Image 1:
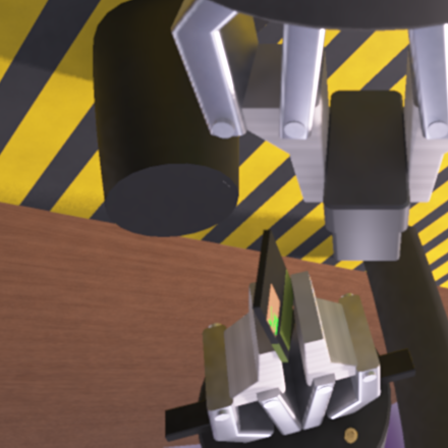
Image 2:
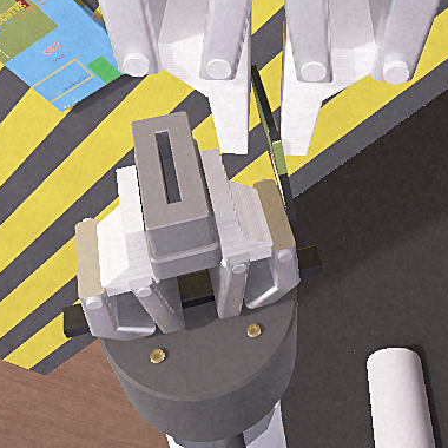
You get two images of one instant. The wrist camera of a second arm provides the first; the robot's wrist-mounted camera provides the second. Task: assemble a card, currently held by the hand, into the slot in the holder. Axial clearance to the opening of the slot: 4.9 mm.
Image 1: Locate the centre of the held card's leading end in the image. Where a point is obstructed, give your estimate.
(261, 265)
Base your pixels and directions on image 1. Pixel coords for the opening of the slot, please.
(366, 202)
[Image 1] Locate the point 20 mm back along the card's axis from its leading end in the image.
(279, 303)
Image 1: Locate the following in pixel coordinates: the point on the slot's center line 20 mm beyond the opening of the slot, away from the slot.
(366, 242)
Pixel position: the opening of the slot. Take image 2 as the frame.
(167, 164)
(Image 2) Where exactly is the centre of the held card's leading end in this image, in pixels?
(281, 182)
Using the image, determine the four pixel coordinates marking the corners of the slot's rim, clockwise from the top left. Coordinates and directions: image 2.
(155, 132), (167, 130), (181, 200), (168, 203)
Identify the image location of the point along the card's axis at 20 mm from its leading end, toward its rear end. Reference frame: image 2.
(270, 134)
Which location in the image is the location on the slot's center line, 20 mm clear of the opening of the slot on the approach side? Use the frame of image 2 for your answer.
(156, 116)
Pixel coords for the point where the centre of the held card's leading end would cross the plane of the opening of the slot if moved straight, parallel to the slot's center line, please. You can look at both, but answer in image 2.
(281, 193)
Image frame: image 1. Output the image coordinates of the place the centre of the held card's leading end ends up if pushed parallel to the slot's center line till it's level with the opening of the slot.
(259, 255)
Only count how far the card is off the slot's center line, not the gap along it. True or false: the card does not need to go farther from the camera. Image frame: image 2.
False
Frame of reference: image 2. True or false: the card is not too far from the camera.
True
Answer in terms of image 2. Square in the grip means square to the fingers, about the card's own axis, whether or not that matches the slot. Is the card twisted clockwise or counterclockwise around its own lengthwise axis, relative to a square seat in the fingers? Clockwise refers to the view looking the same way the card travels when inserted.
counterclockwise
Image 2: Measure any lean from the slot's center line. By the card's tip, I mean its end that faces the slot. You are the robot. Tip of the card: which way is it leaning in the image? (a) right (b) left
a
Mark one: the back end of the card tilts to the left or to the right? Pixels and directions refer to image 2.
left
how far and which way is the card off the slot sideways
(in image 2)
29.4 mm right
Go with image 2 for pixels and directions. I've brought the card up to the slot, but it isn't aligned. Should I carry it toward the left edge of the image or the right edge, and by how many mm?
The left edge, 29.4 mm
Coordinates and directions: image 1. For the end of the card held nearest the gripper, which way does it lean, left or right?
right
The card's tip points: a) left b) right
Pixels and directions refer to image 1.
a
